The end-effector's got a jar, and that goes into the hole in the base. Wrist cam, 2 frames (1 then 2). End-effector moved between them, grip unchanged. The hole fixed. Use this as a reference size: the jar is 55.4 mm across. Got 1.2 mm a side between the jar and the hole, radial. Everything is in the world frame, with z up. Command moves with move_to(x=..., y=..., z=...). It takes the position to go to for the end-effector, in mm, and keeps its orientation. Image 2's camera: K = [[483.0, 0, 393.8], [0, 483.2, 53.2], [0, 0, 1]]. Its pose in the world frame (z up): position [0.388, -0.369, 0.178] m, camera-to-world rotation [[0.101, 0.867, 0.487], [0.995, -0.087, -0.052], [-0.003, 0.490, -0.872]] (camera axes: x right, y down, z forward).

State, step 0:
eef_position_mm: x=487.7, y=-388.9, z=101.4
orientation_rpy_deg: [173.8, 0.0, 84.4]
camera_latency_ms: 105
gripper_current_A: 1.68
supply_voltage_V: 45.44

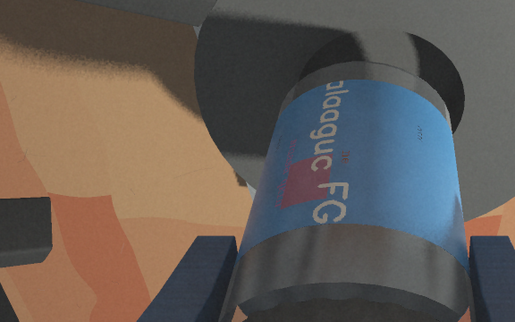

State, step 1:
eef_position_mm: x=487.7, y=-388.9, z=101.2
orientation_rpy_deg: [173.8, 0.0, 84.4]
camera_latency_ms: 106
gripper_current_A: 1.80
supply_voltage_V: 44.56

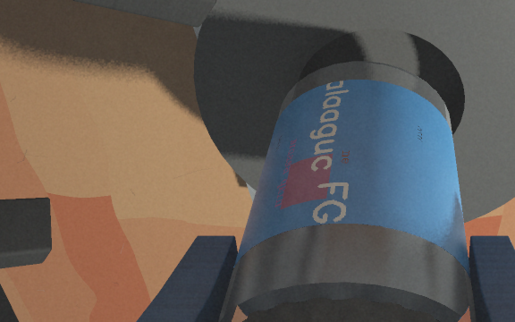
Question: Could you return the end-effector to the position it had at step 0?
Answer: move_to(x=487.7, y=-388.9, z=101.4)
